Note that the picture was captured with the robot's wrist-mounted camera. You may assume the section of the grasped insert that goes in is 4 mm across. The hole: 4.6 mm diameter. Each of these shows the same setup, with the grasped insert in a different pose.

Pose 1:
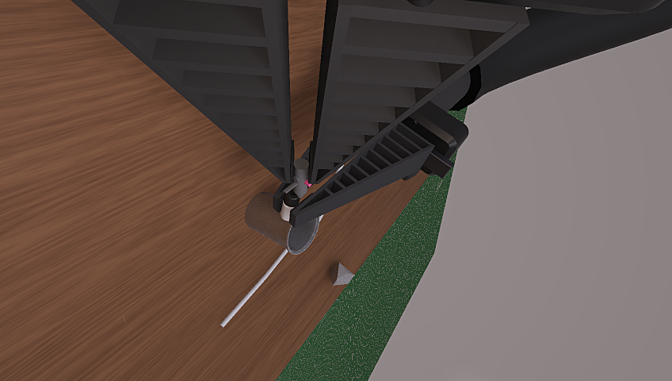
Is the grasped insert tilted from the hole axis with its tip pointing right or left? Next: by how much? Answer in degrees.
right, 8°
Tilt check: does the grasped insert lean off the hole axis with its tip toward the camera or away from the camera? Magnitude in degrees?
away, 4°
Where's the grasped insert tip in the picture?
[300, 197]
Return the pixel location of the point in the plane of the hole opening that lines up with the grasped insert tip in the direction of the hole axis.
[299, 198]

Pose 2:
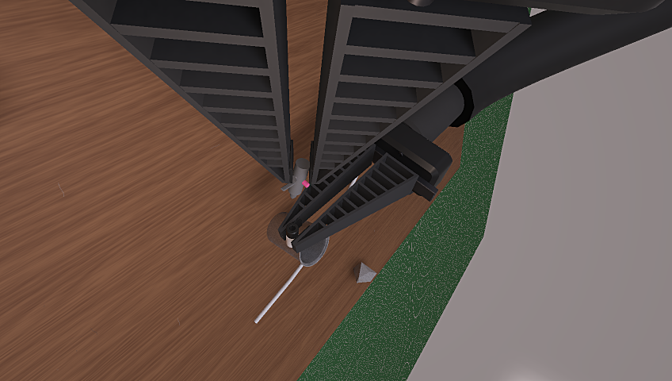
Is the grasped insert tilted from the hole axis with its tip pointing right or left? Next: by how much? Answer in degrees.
left, 11°
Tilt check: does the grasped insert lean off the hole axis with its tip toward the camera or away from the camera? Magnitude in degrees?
toward, 3°
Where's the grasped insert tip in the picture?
[292, 197]
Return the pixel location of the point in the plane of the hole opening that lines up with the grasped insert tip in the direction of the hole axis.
[292, 240]

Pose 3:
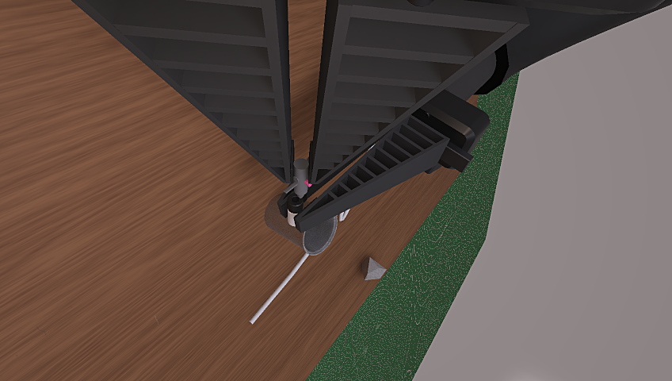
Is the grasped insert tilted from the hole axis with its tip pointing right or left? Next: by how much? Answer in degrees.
right, 1°
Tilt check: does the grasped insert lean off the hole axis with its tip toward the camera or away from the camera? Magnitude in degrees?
0°
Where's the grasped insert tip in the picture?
[300, 197]
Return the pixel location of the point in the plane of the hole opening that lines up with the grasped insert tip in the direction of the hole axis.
[300, 199]
